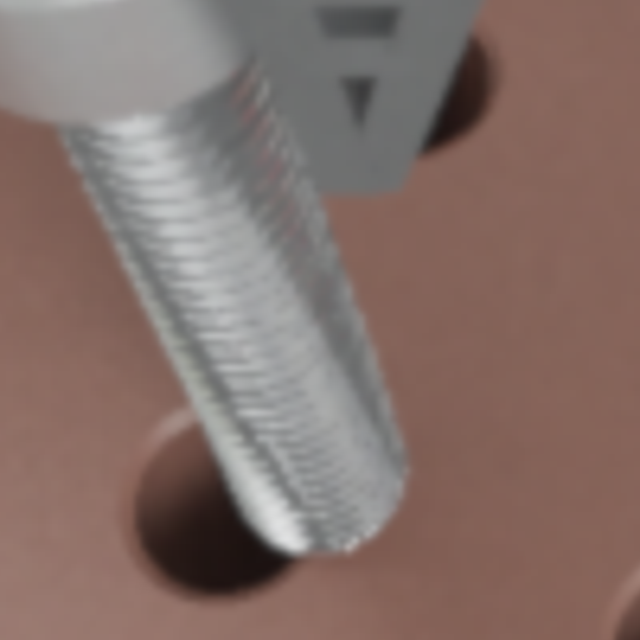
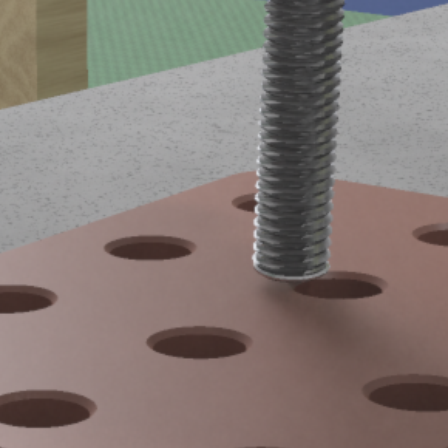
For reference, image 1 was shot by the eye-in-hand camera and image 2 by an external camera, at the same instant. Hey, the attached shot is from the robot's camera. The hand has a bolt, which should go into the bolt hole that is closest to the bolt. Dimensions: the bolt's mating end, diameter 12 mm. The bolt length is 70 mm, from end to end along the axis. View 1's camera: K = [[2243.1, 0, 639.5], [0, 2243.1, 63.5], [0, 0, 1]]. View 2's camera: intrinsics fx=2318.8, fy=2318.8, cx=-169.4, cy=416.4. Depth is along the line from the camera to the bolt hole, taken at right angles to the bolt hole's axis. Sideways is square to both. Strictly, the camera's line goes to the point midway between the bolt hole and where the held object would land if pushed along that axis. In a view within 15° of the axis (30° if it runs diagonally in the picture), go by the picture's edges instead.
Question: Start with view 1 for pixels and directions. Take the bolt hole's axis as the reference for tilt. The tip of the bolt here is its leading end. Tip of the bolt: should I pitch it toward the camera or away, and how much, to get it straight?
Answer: Away, 7°
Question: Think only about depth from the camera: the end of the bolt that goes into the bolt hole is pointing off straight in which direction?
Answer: Toward the camera
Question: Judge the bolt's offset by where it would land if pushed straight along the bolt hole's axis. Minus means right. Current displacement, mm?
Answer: -6.8 mm
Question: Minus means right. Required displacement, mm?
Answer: 6.8 mm
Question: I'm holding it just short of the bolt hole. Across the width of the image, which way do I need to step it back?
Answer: To the left.
